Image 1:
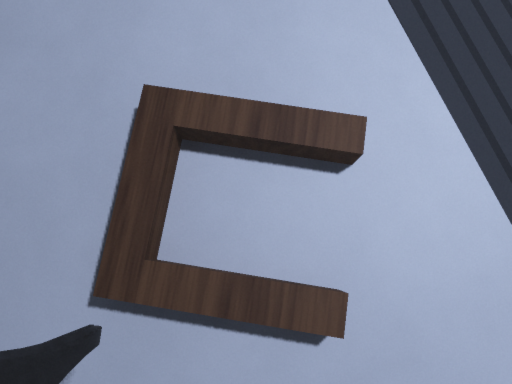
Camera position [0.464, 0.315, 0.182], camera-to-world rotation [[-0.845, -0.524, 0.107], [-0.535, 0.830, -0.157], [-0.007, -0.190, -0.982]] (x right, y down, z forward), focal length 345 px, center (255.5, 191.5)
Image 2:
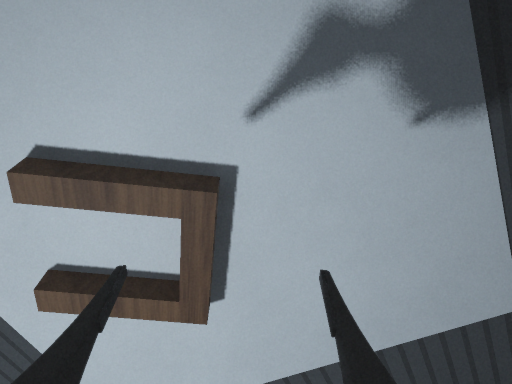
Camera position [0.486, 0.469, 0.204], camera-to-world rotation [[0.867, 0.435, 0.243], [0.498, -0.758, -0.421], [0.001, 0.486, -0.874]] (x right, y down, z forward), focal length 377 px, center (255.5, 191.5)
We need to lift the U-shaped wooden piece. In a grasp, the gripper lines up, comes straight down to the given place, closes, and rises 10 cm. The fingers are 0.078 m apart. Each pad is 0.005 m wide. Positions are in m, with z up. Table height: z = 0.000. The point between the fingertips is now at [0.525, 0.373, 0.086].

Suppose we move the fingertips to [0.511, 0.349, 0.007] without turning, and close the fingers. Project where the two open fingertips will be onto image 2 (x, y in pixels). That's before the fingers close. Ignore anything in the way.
[130, 200] and [258, 203]

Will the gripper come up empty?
Yes.

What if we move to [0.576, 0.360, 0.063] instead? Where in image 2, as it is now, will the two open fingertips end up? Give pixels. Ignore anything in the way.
[226, 296] and [379, 299]

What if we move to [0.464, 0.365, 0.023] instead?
[44, 154] and [194, 158]
